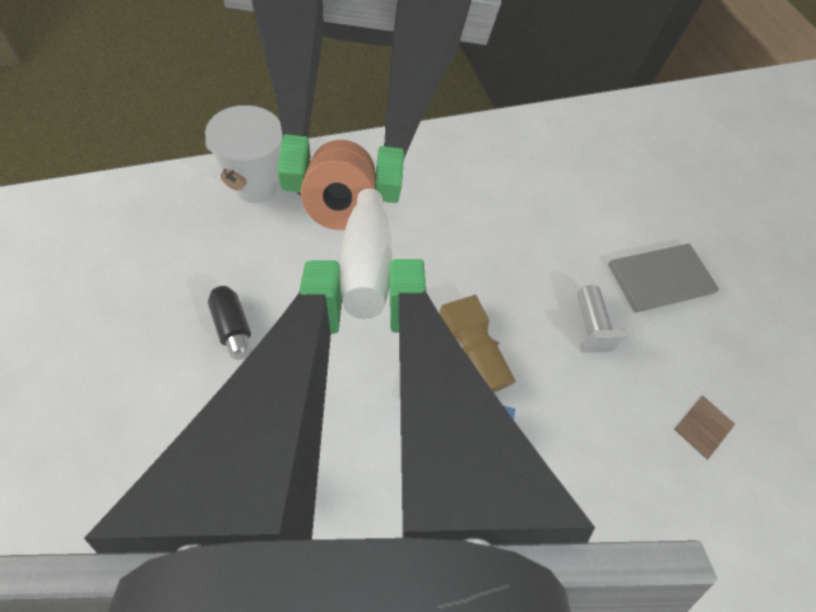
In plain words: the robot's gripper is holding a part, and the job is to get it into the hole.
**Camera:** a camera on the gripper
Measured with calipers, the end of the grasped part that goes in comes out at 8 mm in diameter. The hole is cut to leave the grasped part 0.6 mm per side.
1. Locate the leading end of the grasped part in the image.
(369, 199)
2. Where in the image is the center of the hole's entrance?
(337, 197)
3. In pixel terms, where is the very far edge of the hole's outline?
(335, 210)
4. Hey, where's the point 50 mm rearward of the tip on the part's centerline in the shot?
(363, 301)
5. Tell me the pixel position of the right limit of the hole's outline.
(351, 199)
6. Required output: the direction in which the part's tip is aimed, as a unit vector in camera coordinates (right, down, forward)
[-0.02, -0.67, 0.75]
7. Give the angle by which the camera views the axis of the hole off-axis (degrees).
22 degrees
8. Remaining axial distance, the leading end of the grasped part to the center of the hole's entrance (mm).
1 mm
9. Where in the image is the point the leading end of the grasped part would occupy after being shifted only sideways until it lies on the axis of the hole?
(337, 197)
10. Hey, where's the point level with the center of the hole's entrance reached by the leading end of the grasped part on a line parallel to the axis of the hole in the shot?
(369, 198)
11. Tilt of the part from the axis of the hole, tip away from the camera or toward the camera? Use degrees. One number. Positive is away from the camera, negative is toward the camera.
-7
